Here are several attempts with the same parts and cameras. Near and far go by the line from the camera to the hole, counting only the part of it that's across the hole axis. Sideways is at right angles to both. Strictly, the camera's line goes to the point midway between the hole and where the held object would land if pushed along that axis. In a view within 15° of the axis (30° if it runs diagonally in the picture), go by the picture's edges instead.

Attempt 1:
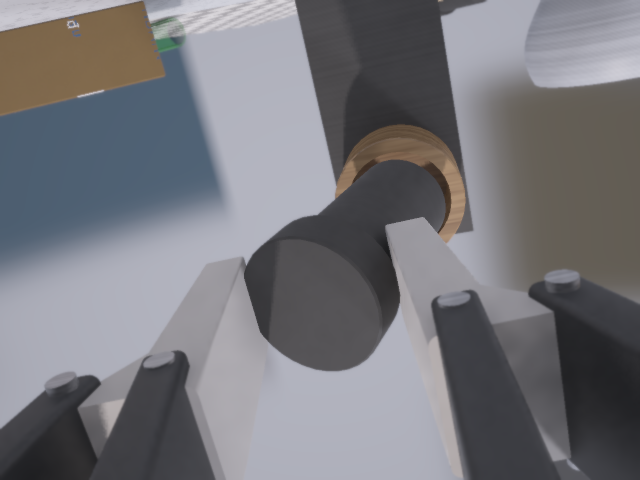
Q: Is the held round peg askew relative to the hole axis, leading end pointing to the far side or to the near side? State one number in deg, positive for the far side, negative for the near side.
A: -7

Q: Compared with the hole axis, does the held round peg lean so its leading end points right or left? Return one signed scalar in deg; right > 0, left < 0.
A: 18

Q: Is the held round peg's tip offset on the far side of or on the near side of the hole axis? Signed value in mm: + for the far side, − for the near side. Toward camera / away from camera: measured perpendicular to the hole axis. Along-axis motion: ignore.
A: -2.9

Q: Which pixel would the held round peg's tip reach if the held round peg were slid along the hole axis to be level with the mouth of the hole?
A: (402, 193)

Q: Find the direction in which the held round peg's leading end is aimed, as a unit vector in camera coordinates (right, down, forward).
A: [0.43, -0.41, 0.80]

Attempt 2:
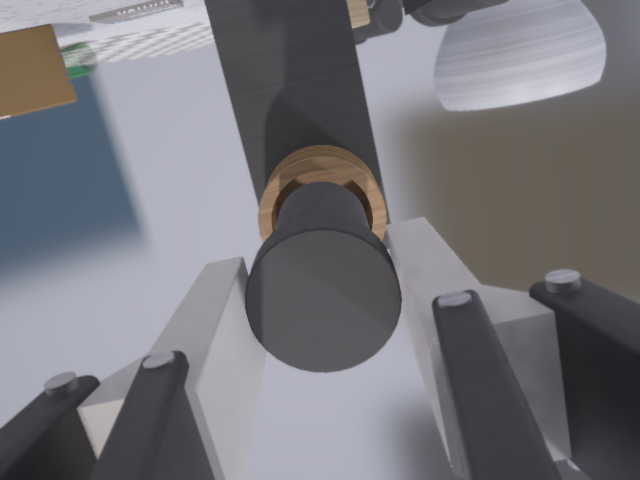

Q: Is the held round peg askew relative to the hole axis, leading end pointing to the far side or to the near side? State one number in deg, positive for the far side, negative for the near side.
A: 0

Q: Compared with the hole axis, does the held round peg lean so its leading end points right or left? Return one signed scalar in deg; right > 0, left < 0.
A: 0

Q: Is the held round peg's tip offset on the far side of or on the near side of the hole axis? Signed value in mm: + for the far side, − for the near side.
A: 0.0

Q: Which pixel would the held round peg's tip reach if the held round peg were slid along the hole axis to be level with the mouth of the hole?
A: (322, 220)

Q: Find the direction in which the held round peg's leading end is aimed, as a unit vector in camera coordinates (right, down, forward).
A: [0.00, -0.30, 0.95]

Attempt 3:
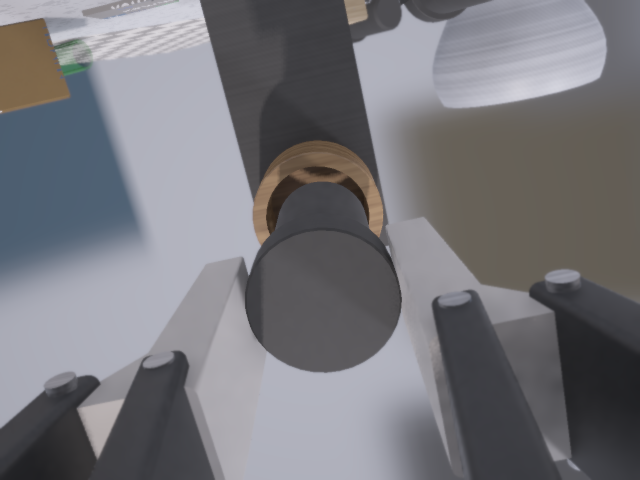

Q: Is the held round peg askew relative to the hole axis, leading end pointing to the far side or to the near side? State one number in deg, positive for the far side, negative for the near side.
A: 0

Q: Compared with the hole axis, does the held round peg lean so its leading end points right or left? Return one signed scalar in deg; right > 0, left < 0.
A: 0

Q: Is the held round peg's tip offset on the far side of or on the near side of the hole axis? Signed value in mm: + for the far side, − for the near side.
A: 1.8

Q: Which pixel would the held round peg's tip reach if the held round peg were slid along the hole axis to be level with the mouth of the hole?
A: (322, 223)

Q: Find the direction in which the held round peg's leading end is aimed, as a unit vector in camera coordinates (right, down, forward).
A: [0.00, -0.30, 0.95]

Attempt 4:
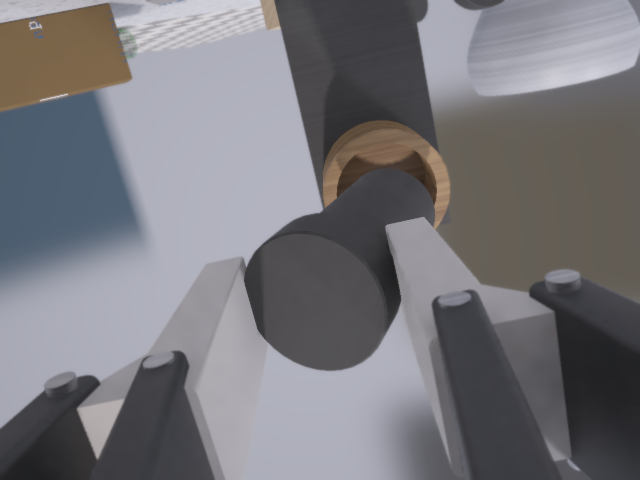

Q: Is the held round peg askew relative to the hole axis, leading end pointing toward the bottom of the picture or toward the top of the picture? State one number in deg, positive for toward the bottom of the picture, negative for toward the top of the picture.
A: -5

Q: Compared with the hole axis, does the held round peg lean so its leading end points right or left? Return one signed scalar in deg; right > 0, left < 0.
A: 22

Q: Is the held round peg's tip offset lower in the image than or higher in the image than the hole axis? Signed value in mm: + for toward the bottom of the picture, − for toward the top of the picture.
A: 2.7

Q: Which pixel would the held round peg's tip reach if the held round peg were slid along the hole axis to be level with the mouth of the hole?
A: (387, 201)

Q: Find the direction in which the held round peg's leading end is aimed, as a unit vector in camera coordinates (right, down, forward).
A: [0.37, -0.36, 0.85]

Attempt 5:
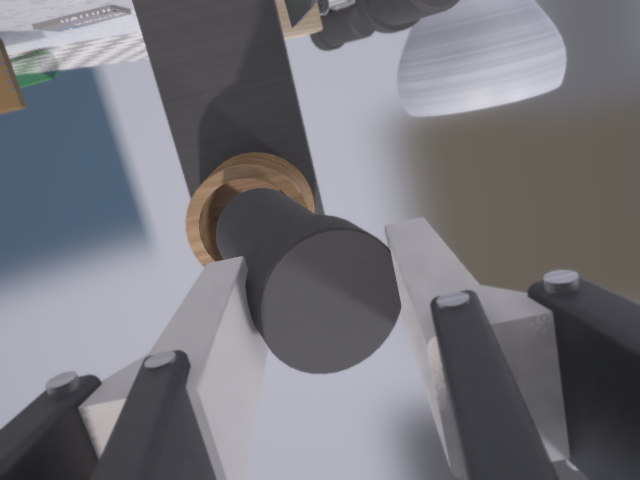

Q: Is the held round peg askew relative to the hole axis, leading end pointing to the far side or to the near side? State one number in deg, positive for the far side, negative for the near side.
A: 9

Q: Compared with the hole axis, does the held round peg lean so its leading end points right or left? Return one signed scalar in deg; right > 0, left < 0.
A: -19

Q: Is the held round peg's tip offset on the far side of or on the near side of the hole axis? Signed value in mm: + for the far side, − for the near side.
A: -2.5

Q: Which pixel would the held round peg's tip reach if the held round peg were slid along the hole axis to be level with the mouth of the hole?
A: (261, 224)

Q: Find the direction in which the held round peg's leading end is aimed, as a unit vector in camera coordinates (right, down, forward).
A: [-0.35, -0.26, 0.90]

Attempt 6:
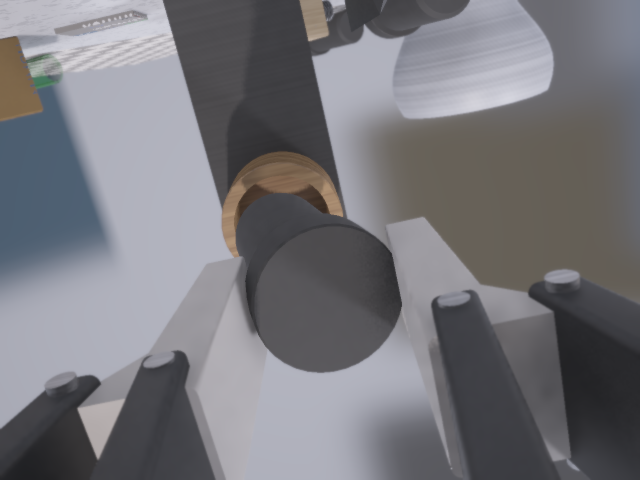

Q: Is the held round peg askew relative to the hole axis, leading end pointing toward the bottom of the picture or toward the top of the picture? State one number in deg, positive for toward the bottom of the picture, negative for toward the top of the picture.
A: 3

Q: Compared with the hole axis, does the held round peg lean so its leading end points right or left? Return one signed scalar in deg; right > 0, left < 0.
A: -11

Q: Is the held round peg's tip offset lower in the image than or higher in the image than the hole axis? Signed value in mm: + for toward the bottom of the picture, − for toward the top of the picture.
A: 0.2

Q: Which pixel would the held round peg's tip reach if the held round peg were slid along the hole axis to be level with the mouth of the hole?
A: (279, 223)

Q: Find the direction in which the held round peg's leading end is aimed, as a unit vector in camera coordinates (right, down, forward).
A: [-0.24, -0.23, 0.94]

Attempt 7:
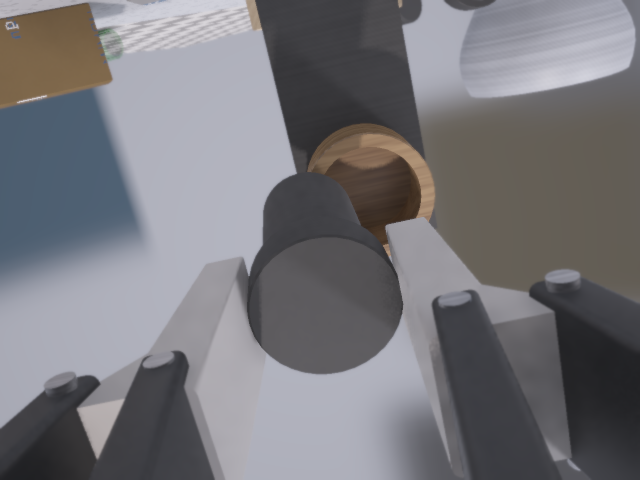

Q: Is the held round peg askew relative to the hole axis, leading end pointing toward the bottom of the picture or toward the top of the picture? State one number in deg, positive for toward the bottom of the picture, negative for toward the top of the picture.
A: -4

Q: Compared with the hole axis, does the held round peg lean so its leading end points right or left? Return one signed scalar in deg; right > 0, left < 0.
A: -5

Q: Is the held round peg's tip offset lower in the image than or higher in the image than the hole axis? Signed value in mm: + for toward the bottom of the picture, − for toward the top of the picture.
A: 4.1

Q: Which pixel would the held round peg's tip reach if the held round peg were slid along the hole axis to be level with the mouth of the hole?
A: (307, 211)

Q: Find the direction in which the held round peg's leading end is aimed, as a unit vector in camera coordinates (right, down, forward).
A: [-0.08, -0.36, 0.93]

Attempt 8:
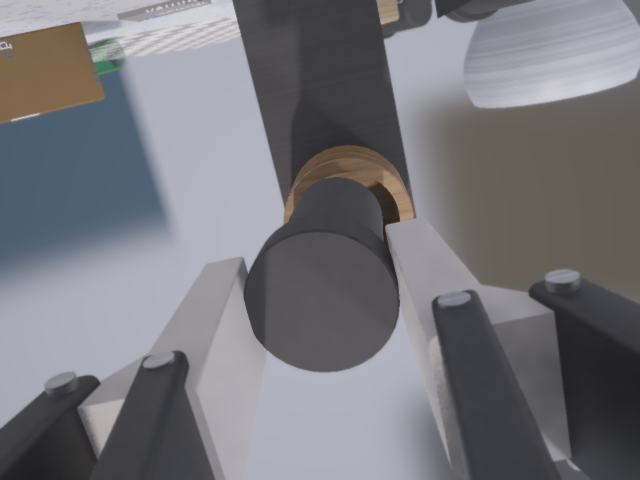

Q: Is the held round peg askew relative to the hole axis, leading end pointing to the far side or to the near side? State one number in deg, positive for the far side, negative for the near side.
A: -1

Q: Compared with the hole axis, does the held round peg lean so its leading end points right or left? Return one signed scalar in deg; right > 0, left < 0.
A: 3

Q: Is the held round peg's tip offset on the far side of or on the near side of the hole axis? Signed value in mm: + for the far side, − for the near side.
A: -1.5

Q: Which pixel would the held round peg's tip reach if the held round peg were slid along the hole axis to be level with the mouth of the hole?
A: (338, 218)

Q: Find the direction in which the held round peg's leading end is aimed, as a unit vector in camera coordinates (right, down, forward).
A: [0.09, -0.32, 0.94]
